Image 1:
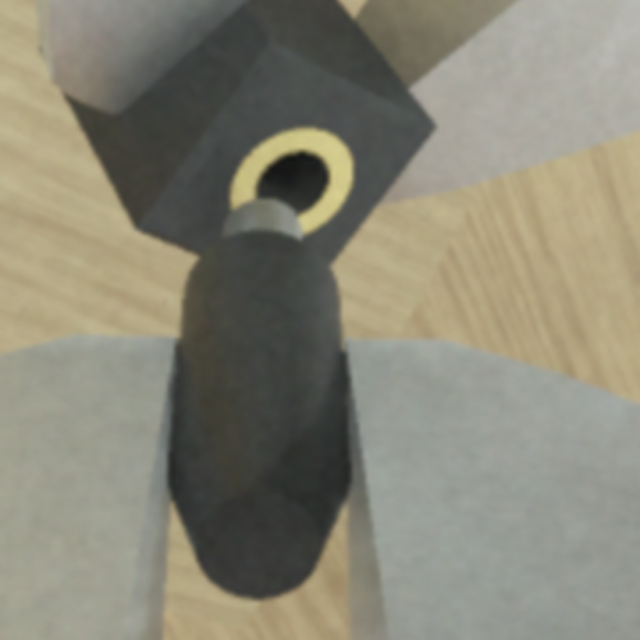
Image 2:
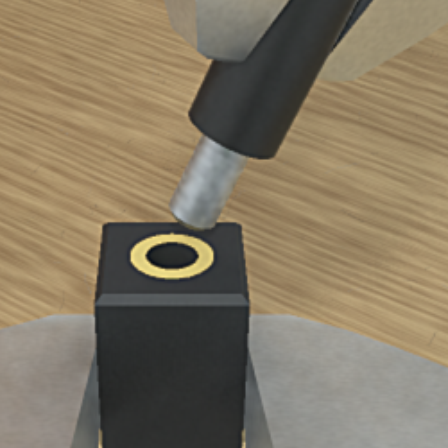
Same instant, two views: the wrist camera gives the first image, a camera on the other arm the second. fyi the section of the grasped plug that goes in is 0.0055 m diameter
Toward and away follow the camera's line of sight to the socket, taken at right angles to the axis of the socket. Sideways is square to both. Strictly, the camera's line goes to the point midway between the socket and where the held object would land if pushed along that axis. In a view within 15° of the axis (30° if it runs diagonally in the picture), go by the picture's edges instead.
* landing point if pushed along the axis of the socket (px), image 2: (188, 241)

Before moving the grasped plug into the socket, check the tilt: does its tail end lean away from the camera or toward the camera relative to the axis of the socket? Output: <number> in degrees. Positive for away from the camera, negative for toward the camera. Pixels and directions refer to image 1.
-20

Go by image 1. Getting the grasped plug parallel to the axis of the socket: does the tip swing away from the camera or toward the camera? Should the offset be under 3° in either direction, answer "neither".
toward
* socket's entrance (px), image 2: (172, 255)

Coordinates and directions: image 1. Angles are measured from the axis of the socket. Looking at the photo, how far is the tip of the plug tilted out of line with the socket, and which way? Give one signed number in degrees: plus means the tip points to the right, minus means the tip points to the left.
12°

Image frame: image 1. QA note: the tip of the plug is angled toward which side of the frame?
Right
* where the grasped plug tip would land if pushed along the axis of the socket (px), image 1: (248, 208)
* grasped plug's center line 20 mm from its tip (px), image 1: (260, 368)
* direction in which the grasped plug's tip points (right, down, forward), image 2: [-0.40, 0.76, 0.51]
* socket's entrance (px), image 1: (292, 184)
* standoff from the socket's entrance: 2.7 mm

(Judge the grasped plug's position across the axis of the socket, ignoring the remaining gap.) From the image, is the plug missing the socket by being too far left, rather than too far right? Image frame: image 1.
Yes

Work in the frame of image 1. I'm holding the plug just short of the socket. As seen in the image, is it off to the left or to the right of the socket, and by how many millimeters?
To the left, 3.4 mm
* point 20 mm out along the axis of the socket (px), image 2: (172, 78)
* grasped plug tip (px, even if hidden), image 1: (262, 230)
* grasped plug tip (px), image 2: (188, 220)
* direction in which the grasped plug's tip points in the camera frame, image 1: [0.00, -0.47, 0.88]
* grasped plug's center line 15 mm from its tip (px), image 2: (249, 98)

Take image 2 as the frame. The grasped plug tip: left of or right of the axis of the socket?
right

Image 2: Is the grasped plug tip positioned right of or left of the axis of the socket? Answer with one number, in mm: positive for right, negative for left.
+1.8
